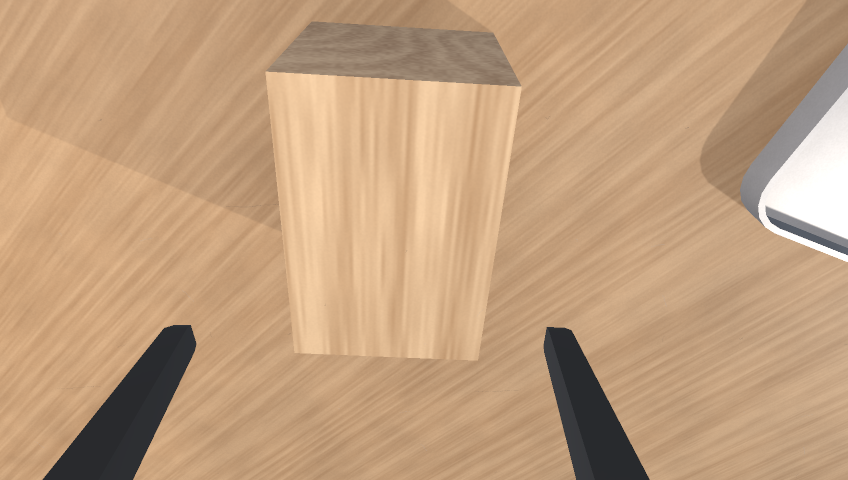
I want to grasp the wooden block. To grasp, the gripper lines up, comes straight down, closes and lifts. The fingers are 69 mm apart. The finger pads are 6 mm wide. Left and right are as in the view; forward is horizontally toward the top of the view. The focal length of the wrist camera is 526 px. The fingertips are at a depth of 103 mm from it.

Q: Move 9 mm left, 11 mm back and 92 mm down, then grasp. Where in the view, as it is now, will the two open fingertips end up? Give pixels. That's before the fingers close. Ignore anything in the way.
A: [271, 176] and [466, 178]

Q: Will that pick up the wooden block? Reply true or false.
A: false
